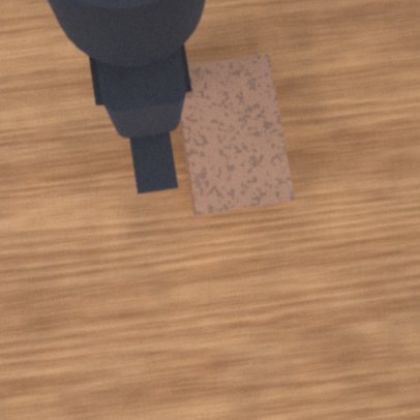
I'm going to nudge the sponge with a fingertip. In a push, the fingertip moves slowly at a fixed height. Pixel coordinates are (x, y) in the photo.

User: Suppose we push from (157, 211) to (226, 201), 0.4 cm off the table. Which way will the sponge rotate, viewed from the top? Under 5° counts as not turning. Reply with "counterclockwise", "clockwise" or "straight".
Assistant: counterclockwise
